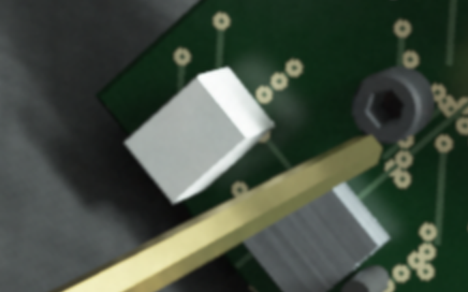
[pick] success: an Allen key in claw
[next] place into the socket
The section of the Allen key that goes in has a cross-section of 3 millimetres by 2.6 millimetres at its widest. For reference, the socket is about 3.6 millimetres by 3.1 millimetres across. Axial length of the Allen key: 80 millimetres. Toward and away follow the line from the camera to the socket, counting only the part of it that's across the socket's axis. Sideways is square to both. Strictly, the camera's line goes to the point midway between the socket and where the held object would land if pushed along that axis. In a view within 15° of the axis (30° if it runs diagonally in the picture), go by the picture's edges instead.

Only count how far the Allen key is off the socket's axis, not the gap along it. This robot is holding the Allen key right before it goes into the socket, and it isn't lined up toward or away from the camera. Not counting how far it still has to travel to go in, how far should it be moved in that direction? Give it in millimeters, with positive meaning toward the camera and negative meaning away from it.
-0.8 mm
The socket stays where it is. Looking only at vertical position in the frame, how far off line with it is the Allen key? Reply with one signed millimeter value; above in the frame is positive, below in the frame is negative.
-2.7 mm
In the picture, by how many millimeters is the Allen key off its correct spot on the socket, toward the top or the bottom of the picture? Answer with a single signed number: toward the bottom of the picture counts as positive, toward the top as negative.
+2.7 mm
